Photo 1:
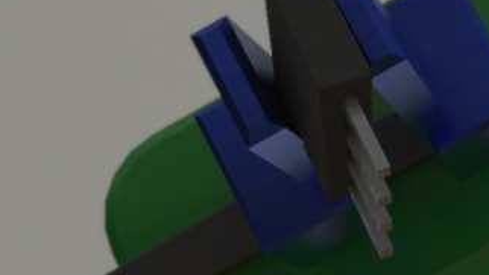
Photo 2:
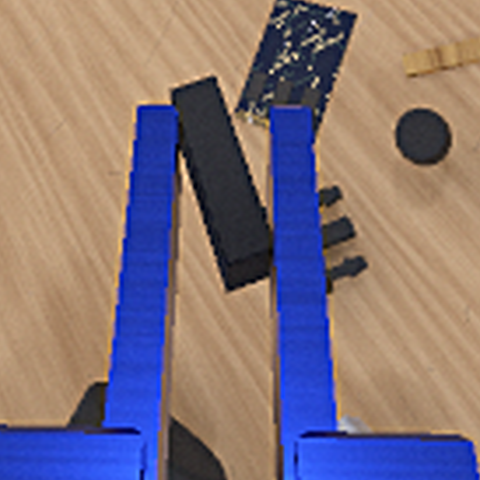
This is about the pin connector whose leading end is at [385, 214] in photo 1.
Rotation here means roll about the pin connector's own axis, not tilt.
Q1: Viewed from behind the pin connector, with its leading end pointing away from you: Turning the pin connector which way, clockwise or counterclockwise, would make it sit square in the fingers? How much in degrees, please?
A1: 20° clockwise
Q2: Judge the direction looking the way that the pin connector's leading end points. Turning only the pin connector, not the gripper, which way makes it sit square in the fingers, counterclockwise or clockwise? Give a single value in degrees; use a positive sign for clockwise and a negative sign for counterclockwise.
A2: 20
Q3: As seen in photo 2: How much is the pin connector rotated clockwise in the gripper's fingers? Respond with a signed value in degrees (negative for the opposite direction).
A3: -20
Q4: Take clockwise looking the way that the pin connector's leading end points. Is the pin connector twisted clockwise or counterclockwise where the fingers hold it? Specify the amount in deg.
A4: 20° counterclockwise
